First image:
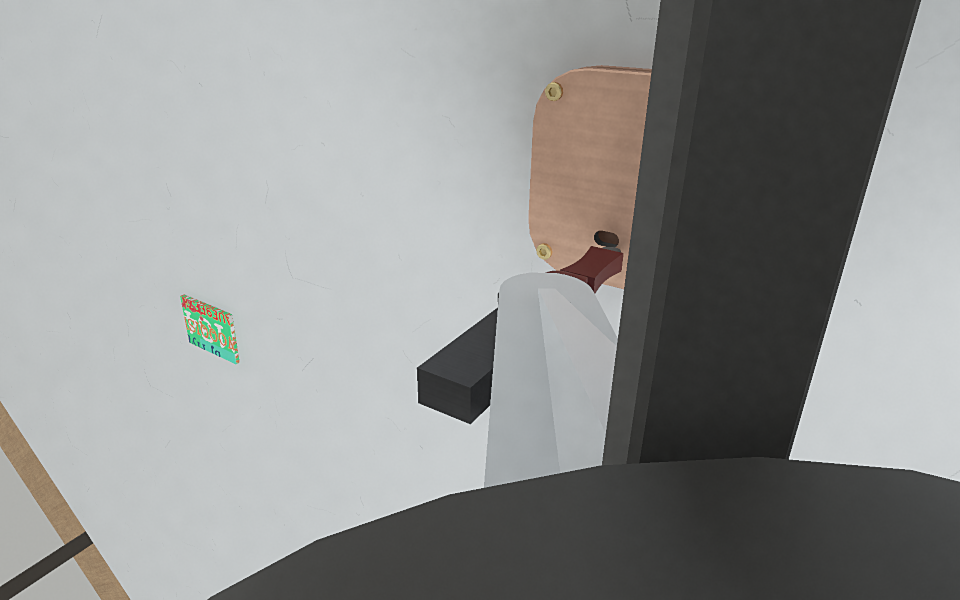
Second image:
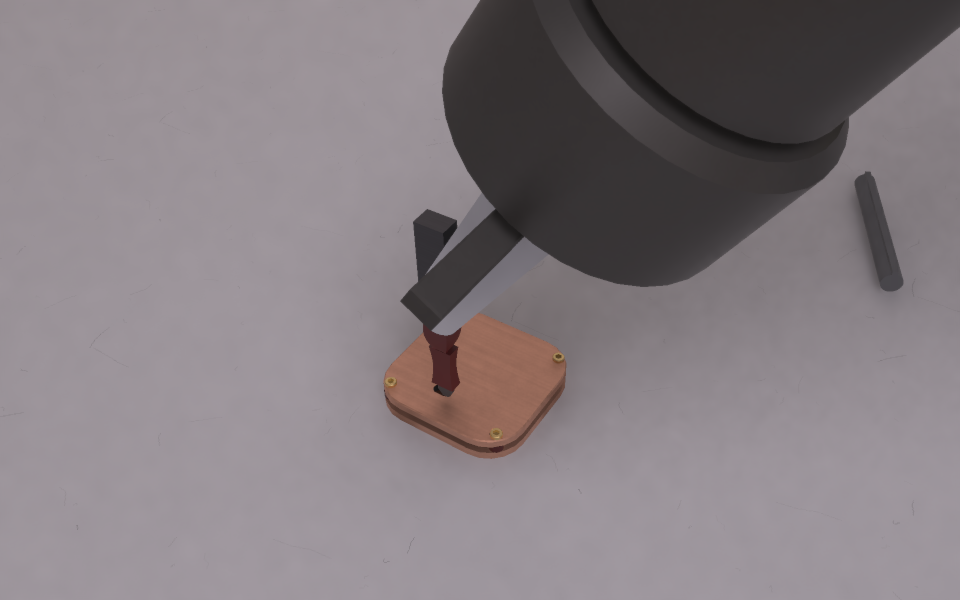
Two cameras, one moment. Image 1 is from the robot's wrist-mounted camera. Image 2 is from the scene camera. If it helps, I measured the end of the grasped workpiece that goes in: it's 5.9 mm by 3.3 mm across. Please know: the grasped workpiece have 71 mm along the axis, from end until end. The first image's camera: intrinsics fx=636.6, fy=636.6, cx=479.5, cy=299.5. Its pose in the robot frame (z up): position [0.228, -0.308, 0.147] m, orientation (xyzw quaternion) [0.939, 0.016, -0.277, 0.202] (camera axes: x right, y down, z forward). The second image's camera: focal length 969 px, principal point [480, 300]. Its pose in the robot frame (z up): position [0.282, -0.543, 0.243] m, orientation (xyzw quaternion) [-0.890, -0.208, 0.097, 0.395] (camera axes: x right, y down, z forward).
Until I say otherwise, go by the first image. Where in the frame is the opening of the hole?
[606, 239]
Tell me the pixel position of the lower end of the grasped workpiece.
[615, 250]
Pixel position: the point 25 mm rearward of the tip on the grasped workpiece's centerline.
[570, 288]
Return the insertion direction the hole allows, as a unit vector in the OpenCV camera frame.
[0.53, -0.37, 0.76]
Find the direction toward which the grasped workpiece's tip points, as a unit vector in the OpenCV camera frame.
[0.54, -0.38, 0.75]
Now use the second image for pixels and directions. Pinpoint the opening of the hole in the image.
[442, 390]
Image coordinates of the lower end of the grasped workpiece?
[446, 394]
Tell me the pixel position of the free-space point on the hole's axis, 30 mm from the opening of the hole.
[439, 323]
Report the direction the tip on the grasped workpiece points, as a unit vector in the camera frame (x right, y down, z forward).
[0.02, 0.74, 0.67]
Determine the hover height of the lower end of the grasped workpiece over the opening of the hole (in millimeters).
2 mm
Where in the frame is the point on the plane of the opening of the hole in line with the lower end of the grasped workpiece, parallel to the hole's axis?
[446, 397]
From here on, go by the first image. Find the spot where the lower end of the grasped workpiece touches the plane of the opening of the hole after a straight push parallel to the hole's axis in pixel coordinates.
[617, 248]
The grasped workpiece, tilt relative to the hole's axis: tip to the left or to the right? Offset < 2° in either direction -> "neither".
neither
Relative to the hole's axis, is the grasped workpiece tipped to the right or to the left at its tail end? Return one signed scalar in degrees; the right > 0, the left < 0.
-1
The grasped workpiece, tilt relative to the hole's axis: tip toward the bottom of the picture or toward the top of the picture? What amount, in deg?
Up, 1°
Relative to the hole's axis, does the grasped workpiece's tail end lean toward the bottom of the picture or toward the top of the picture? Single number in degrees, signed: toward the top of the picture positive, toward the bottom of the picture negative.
-1
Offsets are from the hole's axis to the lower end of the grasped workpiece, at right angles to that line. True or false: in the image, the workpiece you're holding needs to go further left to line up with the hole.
True
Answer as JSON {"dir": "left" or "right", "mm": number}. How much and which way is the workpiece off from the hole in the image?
{"dir": "right", "mm": 3}
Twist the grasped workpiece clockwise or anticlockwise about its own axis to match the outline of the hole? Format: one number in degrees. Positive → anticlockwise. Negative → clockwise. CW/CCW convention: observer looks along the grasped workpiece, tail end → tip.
0
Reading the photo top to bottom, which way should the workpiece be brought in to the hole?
Toward the top
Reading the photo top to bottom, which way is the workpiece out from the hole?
Toward the bottom
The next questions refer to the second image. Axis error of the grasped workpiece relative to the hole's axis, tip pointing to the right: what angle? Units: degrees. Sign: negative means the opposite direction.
+1
